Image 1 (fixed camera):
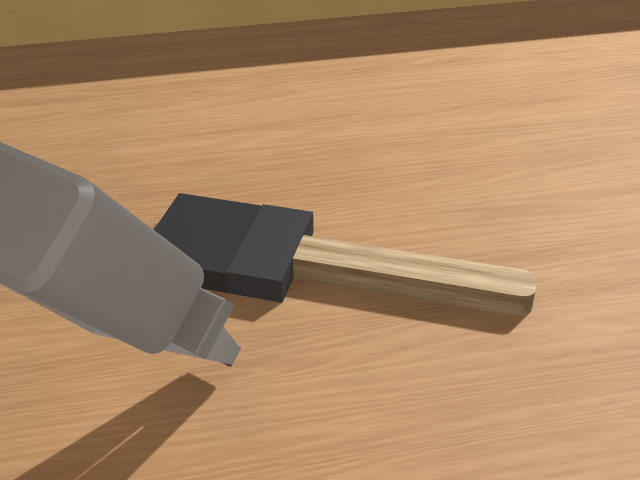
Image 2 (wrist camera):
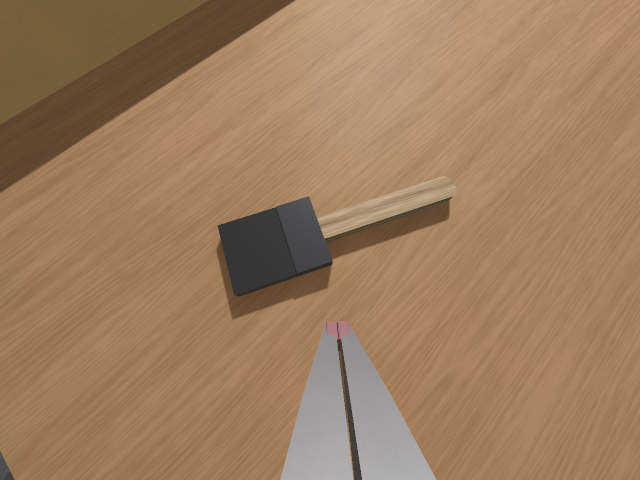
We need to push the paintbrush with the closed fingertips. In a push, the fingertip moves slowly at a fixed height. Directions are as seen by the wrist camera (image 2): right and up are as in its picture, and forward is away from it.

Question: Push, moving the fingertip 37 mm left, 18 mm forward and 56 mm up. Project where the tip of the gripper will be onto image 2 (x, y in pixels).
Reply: (284, 243)

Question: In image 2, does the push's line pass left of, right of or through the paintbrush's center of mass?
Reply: Left of it

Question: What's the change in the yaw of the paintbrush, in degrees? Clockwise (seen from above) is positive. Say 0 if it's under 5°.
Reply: 17
